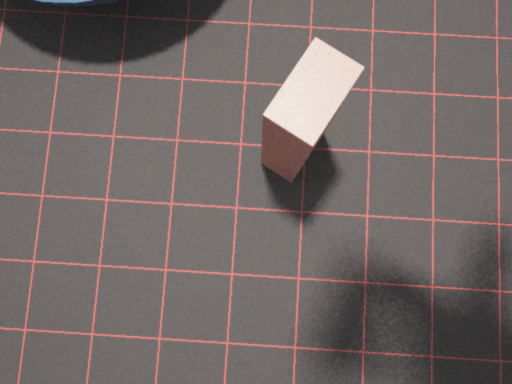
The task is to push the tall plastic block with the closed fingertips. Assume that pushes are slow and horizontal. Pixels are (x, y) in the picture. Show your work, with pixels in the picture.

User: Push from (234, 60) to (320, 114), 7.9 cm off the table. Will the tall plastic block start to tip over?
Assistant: Center of mass: (300, 126)
The push is 7.9 cm up, and the edge of the base is 1.2 cm past the center of mass.
Tipping takes table friction over about 0.2, and most tables have more.
Answer: Yes.
